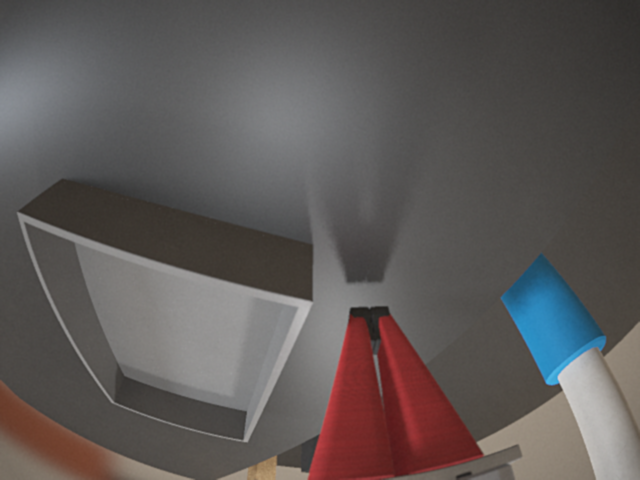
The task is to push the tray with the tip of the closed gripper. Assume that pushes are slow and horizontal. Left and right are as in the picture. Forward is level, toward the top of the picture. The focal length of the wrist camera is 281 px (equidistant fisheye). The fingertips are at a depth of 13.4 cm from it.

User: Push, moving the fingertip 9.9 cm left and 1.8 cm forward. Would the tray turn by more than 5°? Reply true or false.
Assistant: true
